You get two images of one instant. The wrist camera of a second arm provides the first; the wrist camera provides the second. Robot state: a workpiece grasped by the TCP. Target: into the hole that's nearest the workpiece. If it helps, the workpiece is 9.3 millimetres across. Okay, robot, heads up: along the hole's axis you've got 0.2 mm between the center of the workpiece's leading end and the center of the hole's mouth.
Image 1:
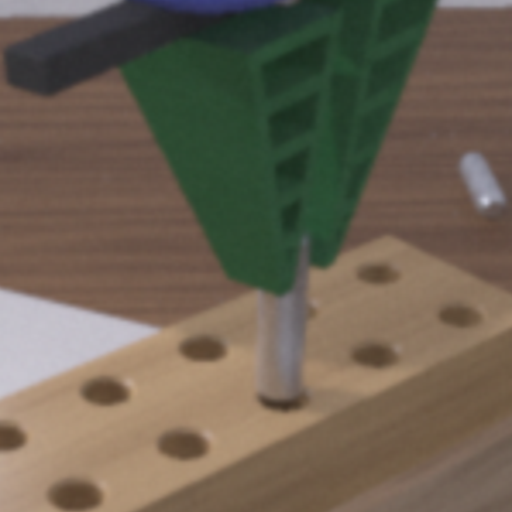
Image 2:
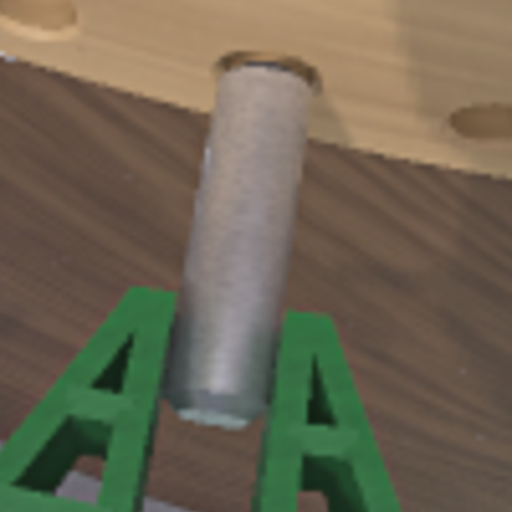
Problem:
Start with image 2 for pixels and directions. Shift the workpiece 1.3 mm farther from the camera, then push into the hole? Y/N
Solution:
Yes. It's already straight, so go ahead.
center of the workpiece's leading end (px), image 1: (279, 393)
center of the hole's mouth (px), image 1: (284, 396)
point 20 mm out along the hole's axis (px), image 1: (285, 306)
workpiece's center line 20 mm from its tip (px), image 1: (282, 304)
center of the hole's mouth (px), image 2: (267, 79)
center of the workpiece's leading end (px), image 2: (267, 75)
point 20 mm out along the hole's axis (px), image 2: (238, 257)
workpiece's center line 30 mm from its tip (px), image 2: (222, 356)
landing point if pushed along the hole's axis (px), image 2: (267, 72)
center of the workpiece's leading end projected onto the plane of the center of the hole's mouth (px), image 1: (279, 394)
